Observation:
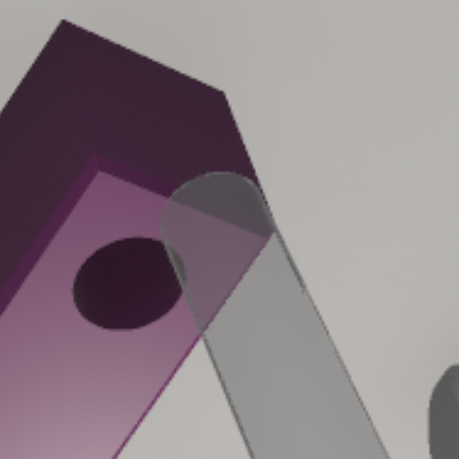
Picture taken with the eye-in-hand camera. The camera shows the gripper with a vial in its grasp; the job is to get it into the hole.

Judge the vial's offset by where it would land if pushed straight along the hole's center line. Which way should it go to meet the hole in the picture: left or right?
Left
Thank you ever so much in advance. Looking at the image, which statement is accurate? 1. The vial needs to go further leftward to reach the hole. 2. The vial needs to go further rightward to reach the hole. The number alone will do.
1
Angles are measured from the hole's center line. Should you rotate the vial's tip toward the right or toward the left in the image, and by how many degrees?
Toward the right, 4.3°
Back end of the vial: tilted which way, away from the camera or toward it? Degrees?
Away from the camera, 10.0°
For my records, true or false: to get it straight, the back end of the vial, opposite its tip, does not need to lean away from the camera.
True
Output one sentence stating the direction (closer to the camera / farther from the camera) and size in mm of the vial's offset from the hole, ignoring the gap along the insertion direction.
The vial is 9.2 mm closer to the camera.
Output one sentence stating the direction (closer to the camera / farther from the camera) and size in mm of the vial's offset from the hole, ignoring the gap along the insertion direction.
The vial is 9.2 mm closer to the camera.
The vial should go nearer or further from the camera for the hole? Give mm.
Further, 9.2 mm.
